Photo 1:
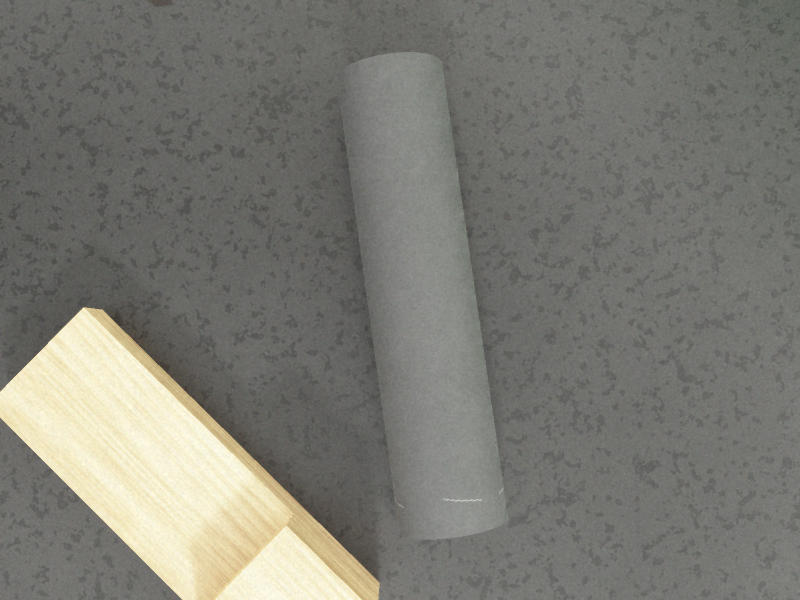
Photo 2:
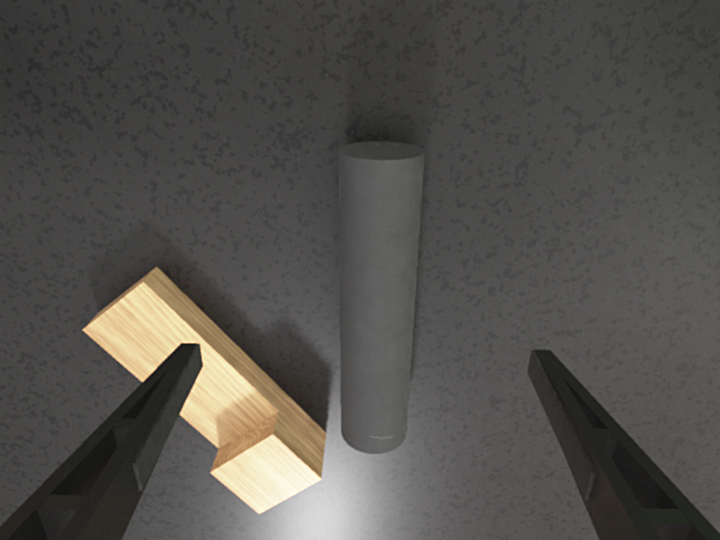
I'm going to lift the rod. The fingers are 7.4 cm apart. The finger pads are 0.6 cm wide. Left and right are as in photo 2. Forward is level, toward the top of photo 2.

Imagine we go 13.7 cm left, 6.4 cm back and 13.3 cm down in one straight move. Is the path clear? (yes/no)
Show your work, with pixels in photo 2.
Path of the gripper's tip: (364, 357) to (100, 308)
Height above the table: 14.3 cm to 1.0 cm
After 19.3 cm, a finger hits the stepped block at (179, 317).
Answer: no
